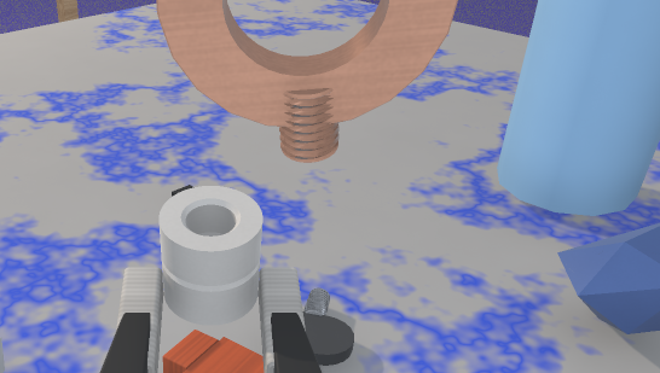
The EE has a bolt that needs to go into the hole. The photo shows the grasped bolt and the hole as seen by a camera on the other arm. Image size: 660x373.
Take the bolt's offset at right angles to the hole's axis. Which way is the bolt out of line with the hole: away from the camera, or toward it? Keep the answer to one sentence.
It is out of line toward the camera.

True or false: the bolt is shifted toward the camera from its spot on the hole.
True

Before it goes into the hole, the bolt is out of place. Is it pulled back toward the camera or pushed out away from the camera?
Pulled back

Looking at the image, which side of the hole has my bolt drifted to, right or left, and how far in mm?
Right, 17.9 mm

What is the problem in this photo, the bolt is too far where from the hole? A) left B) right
B

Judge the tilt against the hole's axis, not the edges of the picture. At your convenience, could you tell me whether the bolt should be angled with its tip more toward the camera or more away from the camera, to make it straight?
Toward

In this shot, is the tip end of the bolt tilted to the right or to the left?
It's tilted to the right.
